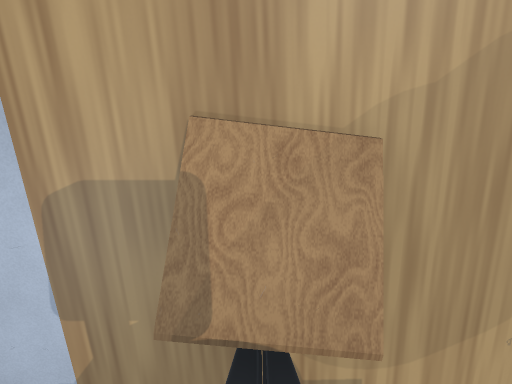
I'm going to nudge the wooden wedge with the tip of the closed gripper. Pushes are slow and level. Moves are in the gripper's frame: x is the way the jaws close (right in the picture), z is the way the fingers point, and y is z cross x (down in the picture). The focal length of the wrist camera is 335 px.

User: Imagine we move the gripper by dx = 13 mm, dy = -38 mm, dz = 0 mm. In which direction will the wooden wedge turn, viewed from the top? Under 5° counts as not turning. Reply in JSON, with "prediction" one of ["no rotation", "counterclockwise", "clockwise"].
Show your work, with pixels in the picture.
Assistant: The push goes from (261, 348) to (302, 244).
In the picture, it goes mostly up.
The center of mass is at (273, 243).
The push's line passes right of the center of mass.
Pushing up, right of the center of mass, turns it counterclockwise.
Answer: {"prediction": "counterclockwise"}
